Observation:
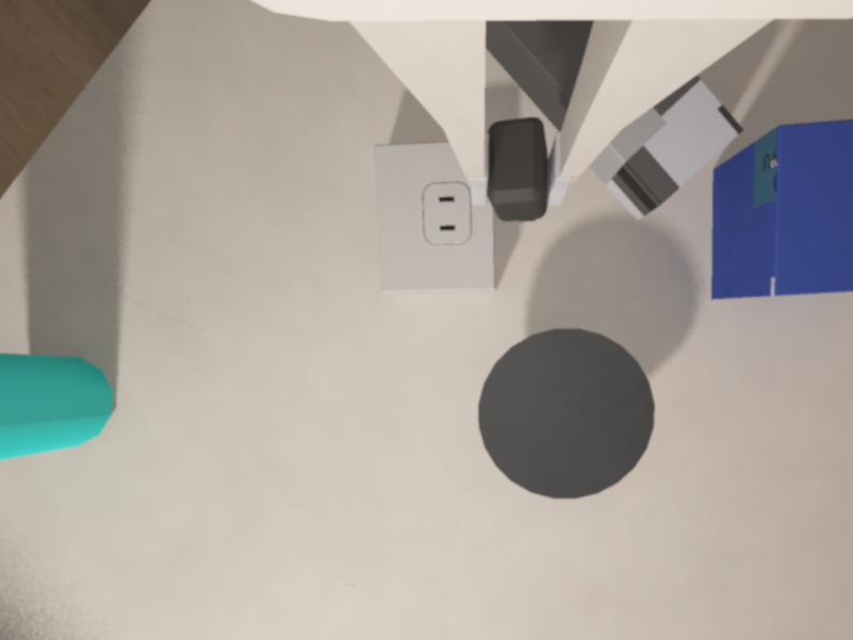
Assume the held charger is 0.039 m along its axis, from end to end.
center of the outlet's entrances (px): x=447, y=213
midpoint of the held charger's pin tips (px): x=527, y=203
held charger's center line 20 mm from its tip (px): x=521, y=182
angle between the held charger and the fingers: 12.3°
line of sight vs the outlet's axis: 13.7°
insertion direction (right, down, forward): [0.07, -0.13, 0.99]
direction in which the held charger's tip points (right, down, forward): [0.23, 0.01, 0.97]
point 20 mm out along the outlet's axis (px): x=441, y=203
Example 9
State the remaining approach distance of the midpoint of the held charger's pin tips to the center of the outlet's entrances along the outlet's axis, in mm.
Hard to tell from nearly end-on: about 14 to 37 mm. A side view would help.
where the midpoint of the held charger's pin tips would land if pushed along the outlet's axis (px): x=524, y=219
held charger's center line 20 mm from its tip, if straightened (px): x=531, y=189
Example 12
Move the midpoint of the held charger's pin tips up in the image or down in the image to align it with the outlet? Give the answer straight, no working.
up
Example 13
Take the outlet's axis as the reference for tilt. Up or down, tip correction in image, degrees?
Up 7.8°
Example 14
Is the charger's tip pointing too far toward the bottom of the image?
Yes
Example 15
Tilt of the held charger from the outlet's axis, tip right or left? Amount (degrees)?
9.8° right
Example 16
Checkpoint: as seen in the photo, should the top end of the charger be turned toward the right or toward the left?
right
